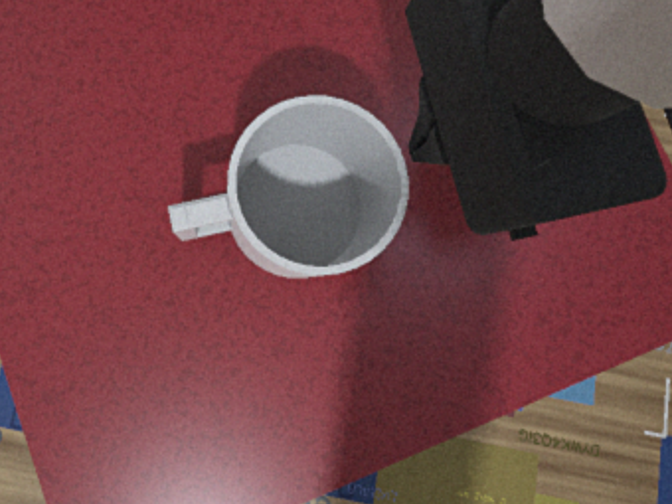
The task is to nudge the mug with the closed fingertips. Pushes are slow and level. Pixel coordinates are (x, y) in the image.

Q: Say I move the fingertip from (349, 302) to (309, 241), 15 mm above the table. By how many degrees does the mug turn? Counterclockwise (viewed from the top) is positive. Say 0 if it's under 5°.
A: 0
